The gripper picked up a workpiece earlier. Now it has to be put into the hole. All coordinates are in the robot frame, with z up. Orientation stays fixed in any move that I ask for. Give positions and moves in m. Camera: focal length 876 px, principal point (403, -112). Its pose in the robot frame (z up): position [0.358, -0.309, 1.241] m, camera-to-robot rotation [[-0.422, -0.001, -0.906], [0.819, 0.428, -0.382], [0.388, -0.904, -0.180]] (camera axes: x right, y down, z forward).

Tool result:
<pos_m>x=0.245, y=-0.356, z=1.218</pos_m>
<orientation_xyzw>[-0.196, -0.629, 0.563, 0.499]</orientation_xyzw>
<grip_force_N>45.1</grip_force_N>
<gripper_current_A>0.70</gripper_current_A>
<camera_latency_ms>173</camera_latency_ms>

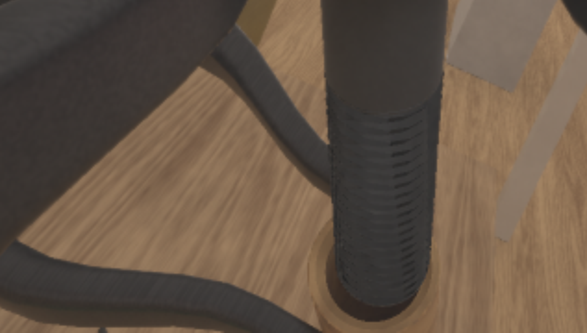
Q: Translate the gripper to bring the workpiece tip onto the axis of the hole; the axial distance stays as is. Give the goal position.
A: x=0.245, y=-0.359, z=1.218

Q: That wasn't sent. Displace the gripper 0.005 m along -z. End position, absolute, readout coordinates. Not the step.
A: x=0.245, y=-0.356, z=1.213
